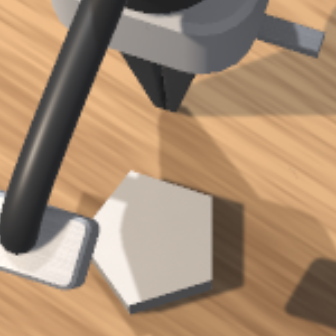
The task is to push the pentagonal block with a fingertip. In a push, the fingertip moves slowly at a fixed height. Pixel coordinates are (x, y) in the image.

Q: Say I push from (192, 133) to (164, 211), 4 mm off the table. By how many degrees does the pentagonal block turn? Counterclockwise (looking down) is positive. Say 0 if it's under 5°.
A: 0
